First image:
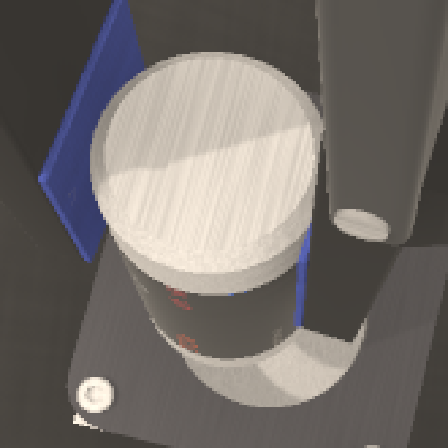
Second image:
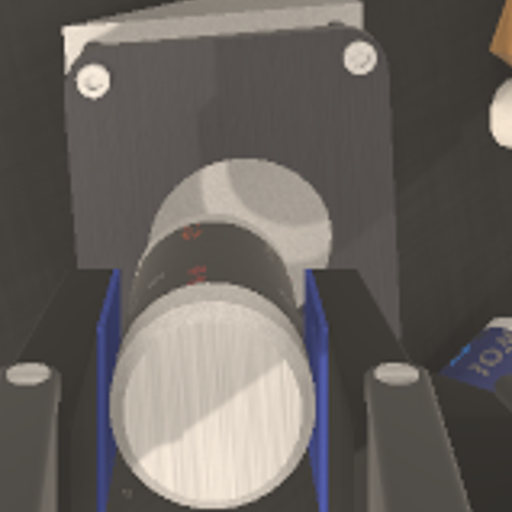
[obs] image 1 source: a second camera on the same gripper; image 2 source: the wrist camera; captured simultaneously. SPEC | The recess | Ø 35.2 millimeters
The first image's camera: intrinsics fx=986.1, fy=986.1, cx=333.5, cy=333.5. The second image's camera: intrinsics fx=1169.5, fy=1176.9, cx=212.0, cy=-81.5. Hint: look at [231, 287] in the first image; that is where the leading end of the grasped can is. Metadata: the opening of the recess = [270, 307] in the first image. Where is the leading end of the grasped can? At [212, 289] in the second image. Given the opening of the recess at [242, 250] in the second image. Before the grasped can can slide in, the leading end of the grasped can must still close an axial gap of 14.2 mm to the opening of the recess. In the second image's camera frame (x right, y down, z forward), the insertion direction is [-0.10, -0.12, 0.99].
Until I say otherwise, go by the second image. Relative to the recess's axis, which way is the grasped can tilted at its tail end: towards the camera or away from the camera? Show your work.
If it were straight, the grasped can would be seen about 25° from end-on
It's seen about 17° from end-on
Its tail end leans 25 - 17 = 8° towards the camera, so its leading end points away from the camera
Final answer: towards
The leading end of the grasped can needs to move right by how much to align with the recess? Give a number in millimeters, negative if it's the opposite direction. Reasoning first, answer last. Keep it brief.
Leading end at [212, 289], recess at [242, 250]
Gap along the axis ≈ 14.2 mm
Pushed straight in, it lands at [205, 256]
Its miss has a component of 37.4 px left
Scale that way ≈ 5.38 px/mm
Offset = 37.4 / 5.38 = 7.0 mm
Final answer: 7.0
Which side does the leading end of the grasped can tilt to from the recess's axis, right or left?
right
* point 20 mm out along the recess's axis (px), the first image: [276, 289]
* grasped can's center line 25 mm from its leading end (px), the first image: [223, 232]
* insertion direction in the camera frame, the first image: [-0.11, 0.12, 0.99]
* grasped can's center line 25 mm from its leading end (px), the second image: [212, 341]
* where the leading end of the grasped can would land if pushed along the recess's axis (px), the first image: [231, 300]
